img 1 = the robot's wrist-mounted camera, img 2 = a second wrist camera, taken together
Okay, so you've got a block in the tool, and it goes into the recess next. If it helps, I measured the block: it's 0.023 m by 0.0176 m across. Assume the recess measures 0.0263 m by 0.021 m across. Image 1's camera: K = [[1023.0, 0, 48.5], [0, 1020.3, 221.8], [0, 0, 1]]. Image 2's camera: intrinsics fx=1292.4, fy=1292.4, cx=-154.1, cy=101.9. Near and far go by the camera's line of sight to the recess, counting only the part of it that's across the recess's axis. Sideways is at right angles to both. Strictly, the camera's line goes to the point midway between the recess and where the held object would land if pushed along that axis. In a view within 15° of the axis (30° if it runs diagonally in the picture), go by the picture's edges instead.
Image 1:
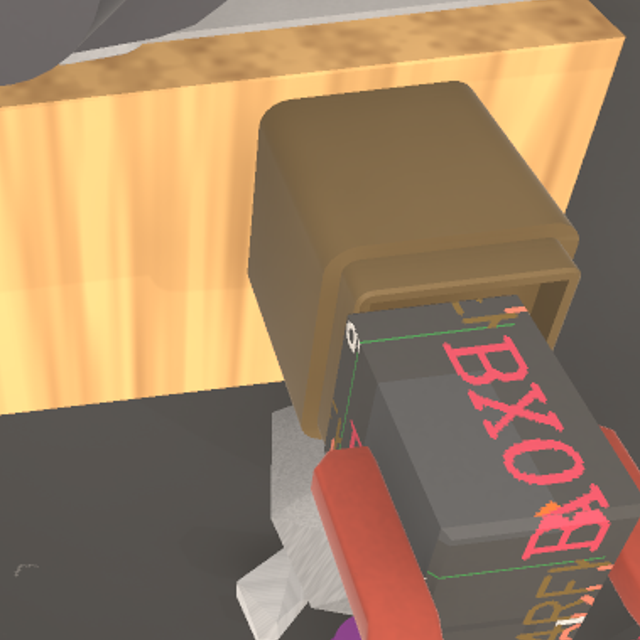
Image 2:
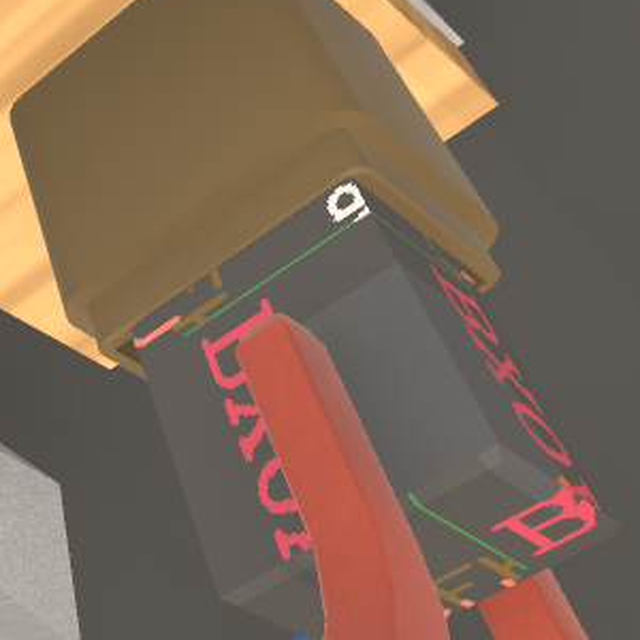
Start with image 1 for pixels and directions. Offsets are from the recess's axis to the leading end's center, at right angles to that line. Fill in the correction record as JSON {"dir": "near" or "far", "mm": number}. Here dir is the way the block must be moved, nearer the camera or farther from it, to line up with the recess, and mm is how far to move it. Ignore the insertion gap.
{"dir": "far", "mm": 3.9}
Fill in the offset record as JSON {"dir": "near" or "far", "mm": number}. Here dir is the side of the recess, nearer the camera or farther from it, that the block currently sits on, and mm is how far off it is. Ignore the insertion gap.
{"dir": "near", "mm": 3.9}
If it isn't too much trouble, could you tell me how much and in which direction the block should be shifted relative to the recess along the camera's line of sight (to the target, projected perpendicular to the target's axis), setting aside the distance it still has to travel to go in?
3.9 mm away from the camera
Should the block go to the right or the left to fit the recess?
It should go to the right.
